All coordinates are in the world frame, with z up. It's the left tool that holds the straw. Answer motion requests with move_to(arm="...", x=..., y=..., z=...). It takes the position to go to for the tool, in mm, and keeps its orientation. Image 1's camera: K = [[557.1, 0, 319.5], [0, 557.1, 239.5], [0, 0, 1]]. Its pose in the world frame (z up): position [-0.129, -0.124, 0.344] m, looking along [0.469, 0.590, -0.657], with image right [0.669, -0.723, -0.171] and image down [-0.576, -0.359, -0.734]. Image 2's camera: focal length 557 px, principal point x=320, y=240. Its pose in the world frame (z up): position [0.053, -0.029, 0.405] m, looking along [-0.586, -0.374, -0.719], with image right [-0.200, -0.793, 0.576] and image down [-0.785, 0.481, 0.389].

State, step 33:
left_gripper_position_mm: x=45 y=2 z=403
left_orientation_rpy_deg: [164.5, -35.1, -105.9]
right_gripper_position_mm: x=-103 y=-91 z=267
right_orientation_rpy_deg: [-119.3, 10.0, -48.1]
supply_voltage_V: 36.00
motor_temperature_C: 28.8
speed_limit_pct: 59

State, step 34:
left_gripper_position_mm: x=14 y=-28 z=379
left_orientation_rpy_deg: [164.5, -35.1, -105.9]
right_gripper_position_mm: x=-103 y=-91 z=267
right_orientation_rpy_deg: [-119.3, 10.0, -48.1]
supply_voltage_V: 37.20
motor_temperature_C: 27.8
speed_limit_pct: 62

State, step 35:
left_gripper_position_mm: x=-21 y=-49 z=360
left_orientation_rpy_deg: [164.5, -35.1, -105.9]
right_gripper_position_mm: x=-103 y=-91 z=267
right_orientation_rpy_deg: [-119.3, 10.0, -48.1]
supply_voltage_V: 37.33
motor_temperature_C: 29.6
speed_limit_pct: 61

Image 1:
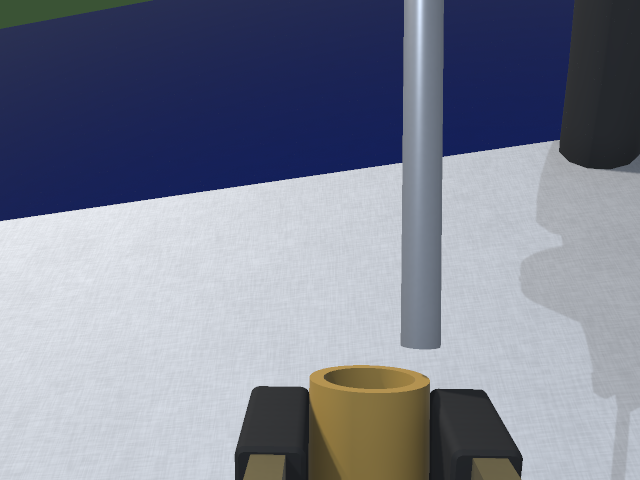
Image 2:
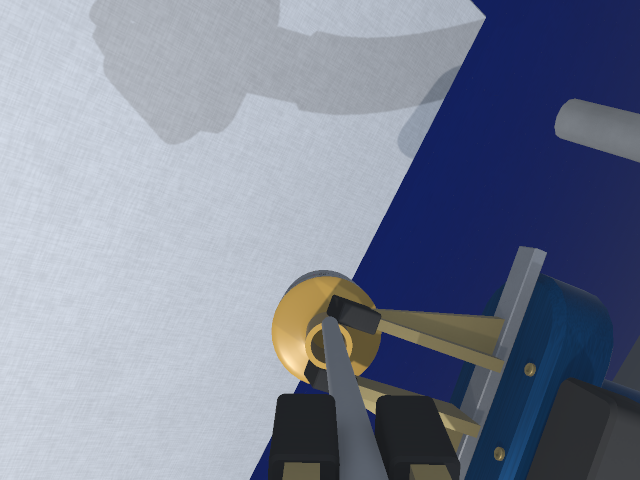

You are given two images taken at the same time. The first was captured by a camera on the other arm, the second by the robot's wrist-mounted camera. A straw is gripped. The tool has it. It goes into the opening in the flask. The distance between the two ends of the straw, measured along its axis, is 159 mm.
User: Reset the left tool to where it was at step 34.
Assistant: move_to(arm="left", x=14, y=-28, z=379)

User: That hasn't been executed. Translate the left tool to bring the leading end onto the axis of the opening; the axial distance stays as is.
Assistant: move_to(arm="left", x=-27, y=-45, z=363)
